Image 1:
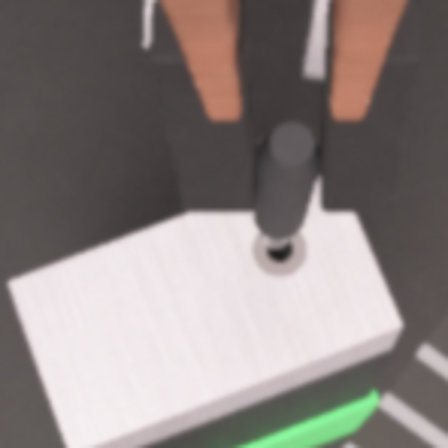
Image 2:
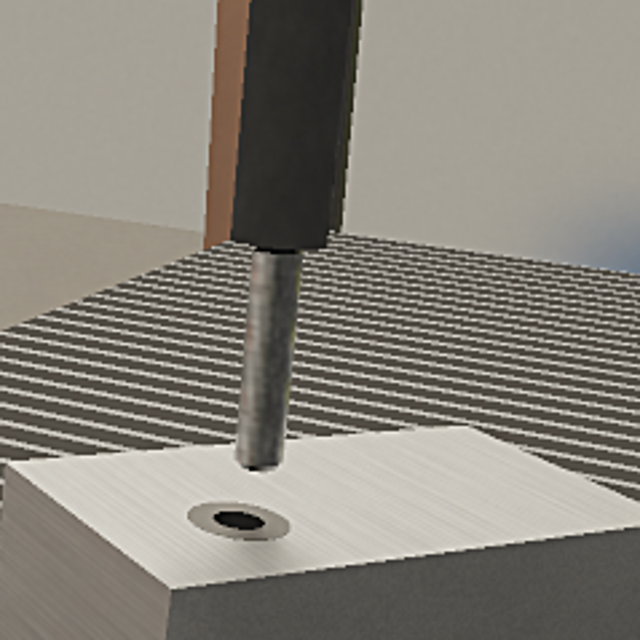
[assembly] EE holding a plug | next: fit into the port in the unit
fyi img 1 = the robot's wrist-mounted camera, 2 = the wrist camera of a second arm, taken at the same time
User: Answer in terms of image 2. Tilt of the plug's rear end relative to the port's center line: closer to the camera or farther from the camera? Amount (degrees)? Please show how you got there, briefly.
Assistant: If it were straight, the plug would be seen about 72° from end-on
It's seen about 76° from end-on
Its rear end leans 76 - 72 = 4° farther from the camera, so its tip points closer to the camera
So: Farther, 4 degrees

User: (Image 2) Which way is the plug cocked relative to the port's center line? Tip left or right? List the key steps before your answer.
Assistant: Tip at [257, 467]
30 mm back along its center line: [293, 83]
If it were straight, that would be at [312, 85]
The difference has a component of 19.1 px left
At about 13.43 px/mm, that's 19.1 / 13.43 = 1.4 mm
Its rear end leans asin(1.4 / 30) = 3° that way, so its tip points right
So: Right

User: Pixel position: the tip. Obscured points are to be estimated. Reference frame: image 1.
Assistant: [275, 236]

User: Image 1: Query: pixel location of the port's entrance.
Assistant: [279, 249]

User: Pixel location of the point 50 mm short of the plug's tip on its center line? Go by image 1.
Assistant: [289, 158]

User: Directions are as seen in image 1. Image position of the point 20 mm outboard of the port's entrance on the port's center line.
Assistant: [281, 214]

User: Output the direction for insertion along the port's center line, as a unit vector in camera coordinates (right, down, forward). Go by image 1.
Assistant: [-0.02, 0.29, 0.96]

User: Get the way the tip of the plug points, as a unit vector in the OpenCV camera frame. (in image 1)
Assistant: [-0.05, 0.22, 0.98]

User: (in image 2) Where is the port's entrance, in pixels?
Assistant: [238, 520]

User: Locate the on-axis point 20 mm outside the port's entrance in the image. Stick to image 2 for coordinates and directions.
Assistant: [272, 282]

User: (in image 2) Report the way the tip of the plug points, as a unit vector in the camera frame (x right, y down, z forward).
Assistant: [-0.06, 0.96, 0.29]

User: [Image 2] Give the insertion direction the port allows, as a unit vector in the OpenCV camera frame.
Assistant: [-0.10, 0.93, 0.36]

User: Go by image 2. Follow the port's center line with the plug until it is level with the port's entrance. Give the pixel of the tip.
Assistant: [249, 524]

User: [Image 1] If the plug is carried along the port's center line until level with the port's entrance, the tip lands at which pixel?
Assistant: [274, 245]

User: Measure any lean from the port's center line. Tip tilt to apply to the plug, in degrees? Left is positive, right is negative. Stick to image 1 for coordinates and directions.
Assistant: -2°

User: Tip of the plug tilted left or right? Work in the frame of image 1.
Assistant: Left
